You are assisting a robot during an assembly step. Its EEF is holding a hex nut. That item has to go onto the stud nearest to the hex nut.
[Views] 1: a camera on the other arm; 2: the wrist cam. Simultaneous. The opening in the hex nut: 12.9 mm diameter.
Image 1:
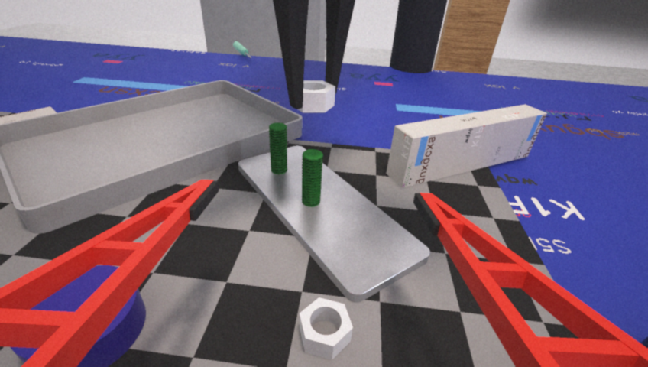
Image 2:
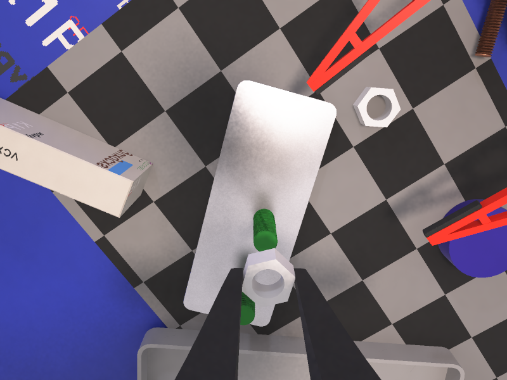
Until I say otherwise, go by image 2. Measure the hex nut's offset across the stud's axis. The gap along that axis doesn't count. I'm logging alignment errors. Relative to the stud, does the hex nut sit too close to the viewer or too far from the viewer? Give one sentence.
It sits too far from the viewer.
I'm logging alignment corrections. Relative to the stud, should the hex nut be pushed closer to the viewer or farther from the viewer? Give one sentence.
It should be pushed closer to the viewer.
